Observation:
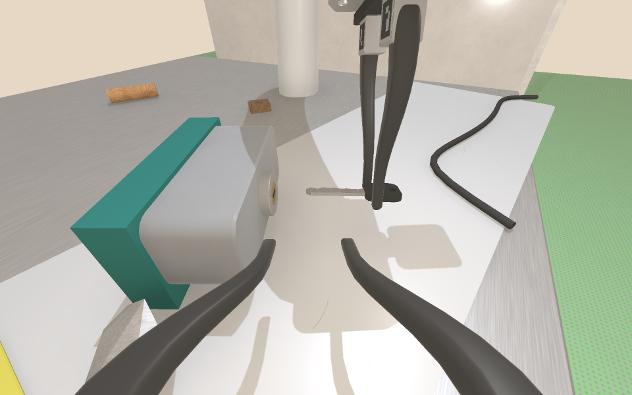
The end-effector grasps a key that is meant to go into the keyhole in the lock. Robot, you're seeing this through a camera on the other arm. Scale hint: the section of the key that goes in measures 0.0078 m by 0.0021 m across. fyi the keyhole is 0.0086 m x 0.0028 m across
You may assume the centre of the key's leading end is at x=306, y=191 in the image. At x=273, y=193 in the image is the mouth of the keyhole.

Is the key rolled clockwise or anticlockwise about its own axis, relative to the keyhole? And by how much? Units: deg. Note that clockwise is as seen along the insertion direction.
Can't tell exactly from this view: somewhere between 21° clockwise and 15° anticlockwise. A closer look or another angle would help.
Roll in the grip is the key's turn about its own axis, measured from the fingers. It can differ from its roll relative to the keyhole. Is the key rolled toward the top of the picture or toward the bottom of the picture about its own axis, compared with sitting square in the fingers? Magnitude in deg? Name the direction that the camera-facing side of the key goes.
Can't tell exactly from this view: somewhere between 26° up and 10° down. A closer look or another angle would help.
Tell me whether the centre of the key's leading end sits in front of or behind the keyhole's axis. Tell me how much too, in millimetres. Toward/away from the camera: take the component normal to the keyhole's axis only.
Can't tell exactly from this view: probably between 3.0 mm in front and 11.0 mm behind. A closer look or another angle would help.
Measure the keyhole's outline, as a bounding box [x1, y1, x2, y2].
[272, 186, 275, 199]
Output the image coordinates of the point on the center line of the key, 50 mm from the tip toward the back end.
x=392, y=192
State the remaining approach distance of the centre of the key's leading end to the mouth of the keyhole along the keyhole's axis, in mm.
18.9 mm
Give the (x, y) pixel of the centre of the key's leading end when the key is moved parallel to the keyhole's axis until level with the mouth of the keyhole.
x=274, y=191
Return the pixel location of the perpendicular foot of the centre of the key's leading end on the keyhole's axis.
x=306, y=193
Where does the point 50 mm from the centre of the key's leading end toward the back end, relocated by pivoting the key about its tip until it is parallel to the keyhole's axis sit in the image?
x=392, y=191
